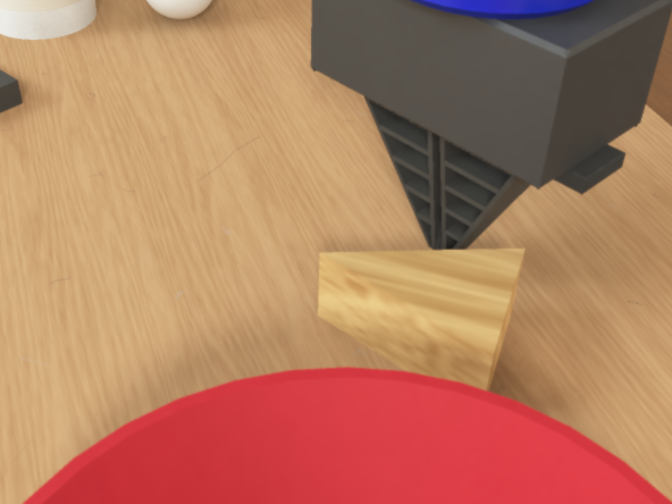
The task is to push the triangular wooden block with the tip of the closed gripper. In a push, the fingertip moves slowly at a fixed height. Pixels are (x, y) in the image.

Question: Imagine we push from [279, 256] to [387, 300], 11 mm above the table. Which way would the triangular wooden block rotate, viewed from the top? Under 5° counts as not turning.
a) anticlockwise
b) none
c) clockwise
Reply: a
